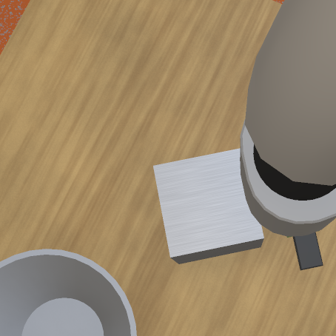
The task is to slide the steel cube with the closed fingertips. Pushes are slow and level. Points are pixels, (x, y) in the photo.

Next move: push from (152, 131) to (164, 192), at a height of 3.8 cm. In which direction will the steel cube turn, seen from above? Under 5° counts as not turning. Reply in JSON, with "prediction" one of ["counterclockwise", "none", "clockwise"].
{"prediction": "counterclockwise"}
